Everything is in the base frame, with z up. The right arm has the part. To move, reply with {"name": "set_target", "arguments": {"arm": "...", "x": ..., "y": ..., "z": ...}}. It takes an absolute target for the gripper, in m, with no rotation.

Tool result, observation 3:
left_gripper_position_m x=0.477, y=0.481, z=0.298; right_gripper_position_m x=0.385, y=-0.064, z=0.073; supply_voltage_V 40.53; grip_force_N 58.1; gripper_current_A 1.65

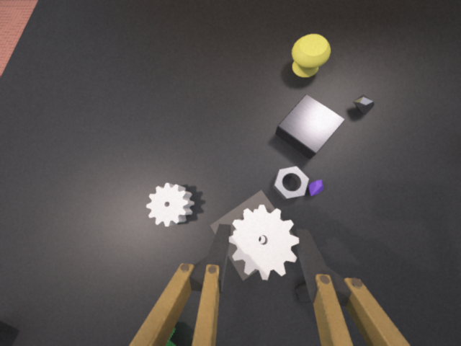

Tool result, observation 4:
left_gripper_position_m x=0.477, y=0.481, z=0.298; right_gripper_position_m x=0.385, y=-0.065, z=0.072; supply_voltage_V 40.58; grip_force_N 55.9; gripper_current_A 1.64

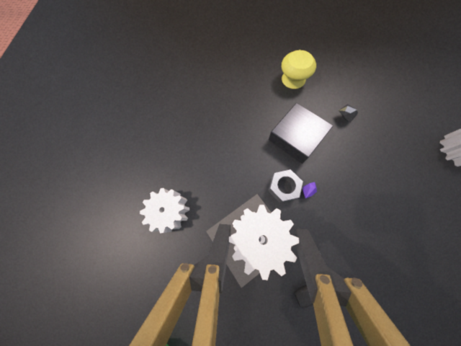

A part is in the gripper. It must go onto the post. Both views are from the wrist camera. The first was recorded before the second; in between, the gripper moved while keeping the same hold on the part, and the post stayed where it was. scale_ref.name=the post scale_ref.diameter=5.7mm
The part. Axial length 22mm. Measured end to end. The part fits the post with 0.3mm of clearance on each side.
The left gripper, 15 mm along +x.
{"name": "set_target", "arguments": {"arm": "left", "x": 0.492, "y": 0.481, "z": 0.298}}
